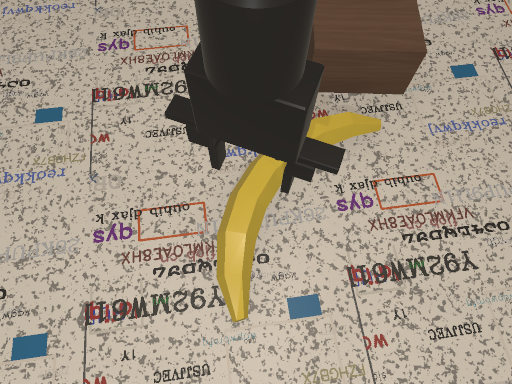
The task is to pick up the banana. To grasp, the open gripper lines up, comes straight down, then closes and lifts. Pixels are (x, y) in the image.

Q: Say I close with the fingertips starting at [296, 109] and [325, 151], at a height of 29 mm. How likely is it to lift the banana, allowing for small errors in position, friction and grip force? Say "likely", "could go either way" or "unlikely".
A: unlikely
